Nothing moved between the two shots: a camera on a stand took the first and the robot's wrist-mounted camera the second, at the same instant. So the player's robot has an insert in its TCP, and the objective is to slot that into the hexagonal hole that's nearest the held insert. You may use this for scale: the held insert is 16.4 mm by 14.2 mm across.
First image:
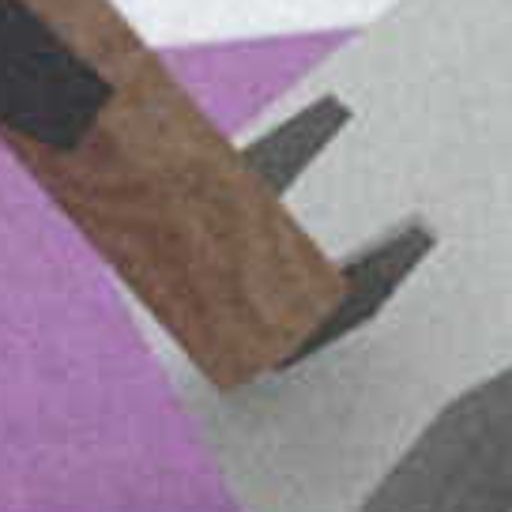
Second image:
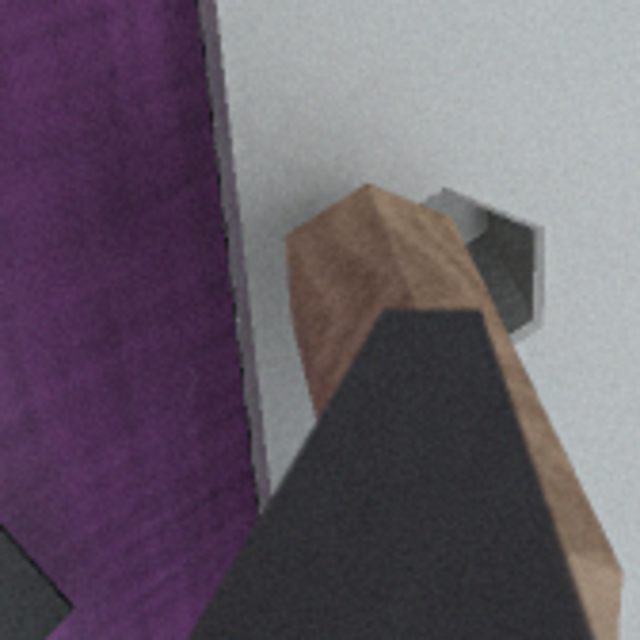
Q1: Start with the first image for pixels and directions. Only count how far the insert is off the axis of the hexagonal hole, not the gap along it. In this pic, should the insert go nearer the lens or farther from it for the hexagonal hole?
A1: Nearer

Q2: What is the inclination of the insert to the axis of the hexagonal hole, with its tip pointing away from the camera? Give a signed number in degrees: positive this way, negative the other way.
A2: -1

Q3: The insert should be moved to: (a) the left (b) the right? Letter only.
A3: b

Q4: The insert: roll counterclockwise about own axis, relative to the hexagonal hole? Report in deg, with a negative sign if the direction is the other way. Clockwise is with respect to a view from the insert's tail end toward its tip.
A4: -1

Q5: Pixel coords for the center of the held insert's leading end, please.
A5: [279, 330]

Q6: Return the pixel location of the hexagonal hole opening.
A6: [348, 291]

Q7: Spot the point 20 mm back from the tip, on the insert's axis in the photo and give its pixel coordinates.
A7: [128, 153]

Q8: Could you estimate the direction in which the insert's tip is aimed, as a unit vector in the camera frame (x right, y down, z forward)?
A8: [0.63, 0.73, 0.28]

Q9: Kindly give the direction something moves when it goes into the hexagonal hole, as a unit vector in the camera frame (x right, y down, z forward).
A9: [0.62, 0.72, 0.30]

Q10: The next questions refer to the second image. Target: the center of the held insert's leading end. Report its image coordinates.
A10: [370, 268]

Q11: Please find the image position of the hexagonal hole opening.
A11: [446, 292]

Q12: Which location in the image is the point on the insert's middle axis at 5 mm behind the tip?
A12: [381, 298]

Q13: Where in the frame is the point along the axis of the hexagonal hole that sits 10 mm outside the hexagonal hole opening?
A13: [473, 355]

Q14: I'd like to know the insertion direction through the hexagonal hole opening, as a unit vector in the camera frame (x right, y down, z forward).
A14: [-0.26, -0.51, 0.82]

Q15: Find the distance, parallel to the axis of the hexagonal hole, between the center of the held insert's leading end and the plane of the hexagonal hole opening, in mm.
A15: 0.3 mm

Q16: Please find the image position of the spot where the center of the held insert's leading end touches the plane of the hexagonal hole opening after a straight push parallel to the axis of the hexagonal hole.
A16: [370, 267]

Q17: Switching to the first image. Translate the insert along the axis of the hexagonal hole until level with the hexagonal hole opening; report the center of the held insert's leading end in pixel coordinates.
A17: [281, 332]
